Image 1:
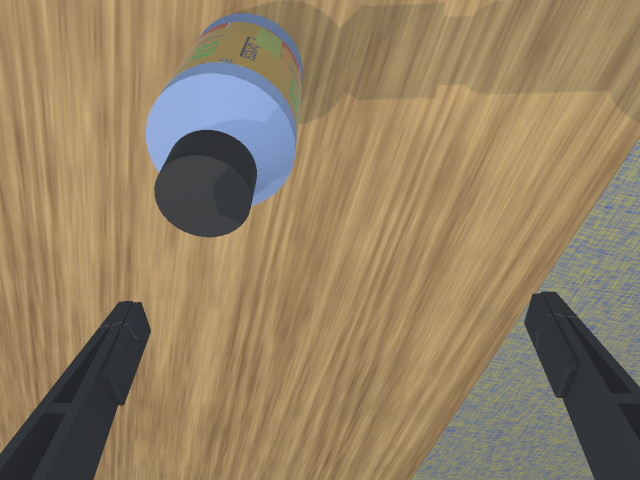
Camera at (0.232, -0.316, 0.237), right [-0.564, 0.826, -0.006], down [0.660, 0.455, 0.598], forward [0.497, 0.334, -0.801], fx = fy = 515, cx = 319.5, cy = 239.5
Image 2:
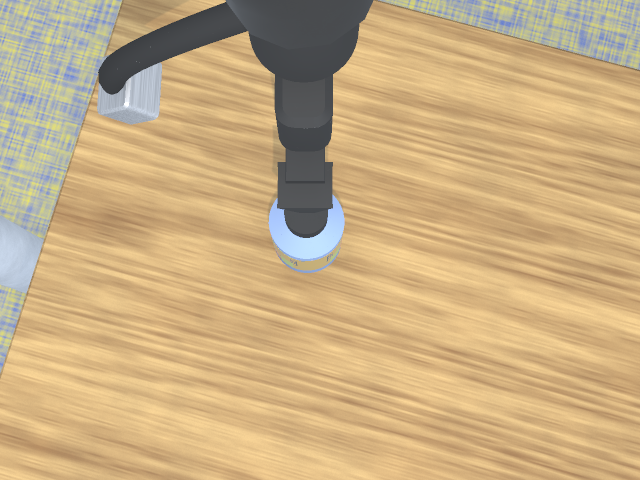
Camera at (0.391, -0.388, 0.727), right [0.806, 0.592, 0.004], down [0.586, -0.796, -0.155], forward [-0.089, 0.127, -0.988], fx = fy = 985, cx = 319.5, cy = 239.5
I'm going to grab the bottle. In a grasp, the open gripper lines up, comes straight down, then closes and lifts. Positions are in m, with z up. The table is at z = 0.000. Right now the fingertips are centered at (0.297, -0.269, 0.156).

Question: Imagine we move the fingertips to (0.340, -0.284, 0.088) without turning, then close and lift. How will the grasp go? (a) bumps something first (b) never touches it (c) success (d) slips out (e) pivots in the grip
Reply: b

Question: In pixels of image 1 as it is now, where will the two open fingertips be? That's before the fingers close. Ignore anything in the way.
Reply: (109, 233) and (341, 227)

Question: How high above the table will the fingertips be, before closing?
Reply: 0.088 m

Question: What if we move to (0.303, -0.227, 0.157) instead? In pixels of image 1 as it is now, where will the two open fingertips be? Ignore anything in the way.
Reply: (290, 400) and (625, 394)

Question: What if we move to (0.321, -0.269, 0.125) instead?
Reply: (144, 286) and (429, 279)

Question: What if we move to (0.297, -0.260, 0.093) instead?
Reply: (224, 186) and (482, 179)
